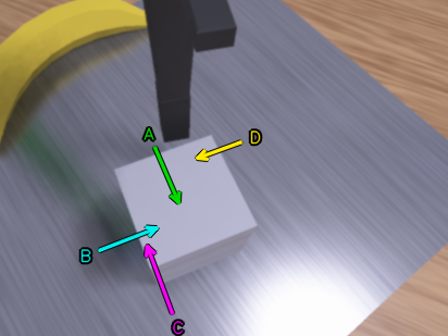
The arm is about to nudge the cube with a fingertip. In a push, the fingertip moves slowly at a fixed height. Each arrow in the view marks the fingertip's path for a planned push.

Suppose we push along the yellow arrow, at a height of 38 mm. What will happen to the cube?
It slides, and turns counterclockwise by about 15° (seen from above).
